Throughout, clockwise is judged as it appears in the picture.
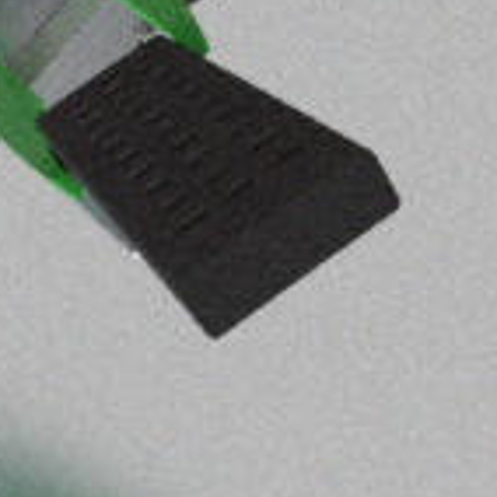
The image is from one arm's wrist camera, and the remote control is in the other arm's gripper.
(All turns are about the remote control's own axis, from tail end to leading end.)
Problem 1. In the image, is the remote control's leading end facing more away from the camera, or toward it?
toward

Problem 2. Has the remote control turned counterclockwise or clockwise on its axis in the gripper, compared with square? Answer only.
clockwise
